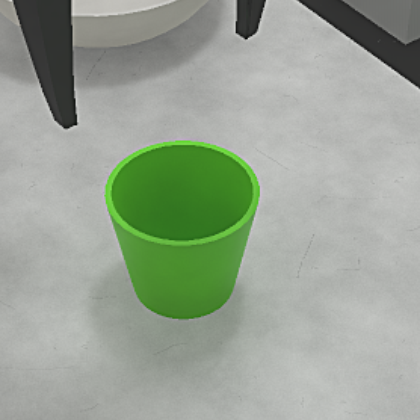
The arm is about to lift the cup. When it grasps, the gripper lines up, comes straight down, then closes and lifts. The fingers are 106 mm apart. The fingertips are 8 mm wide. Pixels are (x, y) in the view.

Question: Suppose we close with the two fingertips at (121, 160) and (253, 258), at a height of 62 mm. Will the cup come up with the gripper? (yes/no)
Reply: yes
